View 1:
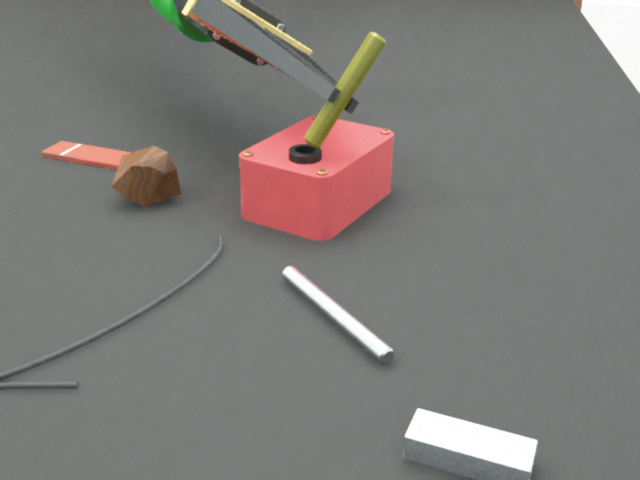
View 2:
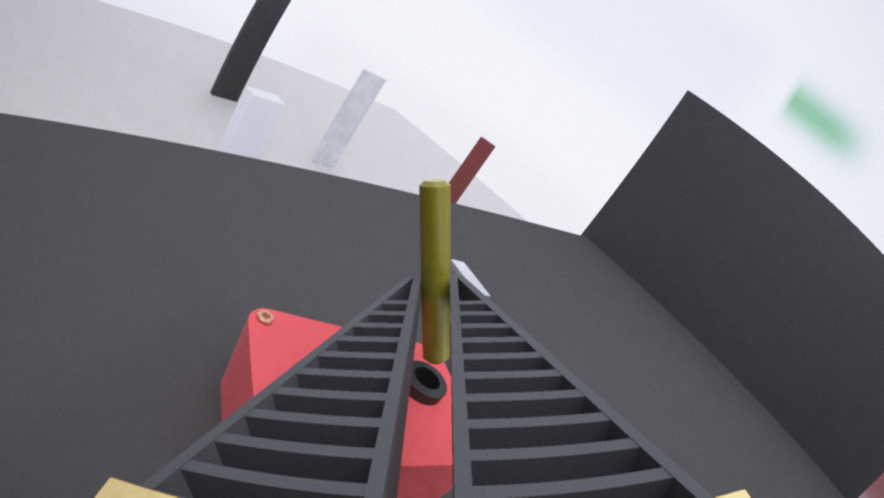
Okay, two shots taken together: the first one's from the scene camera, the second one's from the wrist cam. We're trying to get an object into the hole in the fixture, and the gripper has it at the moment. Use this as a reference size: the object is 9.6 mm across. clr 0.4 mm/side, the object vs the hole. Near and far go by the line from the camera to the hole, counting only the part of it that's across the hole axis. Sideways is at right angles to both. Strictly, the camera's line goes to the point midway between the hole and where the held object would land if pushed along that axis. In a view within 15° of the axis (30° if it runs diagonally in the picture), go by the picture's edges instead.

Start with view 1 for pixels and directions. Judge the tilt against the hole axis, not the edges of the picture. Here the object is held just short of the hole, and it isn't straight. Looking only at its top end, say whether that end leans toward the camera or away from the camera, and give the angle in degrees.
Away from the camera, 13°

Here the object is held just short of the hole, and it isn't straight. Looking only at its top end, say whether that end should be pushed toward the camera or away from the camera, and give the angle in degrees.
Toward the camera, 13°

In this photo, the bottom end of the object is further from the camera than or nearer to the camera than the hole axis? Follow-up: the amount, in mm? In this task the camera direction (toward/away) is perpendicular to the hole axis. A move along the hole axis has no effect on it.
5 mm nearer

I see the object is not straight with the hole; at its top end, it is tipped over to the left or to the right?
It is tipped to the right.

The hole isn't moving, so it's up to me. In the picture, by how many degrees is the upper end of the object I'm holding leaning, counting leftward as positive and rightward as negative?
-32°

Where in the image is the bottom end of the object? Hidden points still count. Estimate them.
(310, 144)

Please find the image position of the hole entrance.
(305, 149)

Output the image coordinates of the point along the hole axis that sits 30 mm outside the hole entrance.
(305, 92)

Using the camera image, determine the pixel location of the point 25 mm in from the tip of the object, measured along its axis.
(337, 101)

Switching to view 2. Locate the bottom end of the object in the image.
(436, 359)

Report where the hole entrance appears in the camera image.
(427, 377)

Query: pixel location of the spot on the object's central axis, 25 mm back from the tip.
(435, 294)

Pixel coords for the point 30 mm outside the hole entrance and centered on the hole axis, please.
(478, 317)

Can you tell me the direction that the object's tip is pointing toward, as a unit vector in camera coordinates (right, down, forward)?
[0.00, 0.96, 0.28]

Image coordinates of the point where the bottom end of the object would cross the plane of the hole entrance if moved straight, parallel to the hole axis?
(429, 368)

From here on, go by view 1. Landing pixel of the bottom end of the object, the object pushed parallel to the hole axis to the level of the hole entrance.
(310, 153)
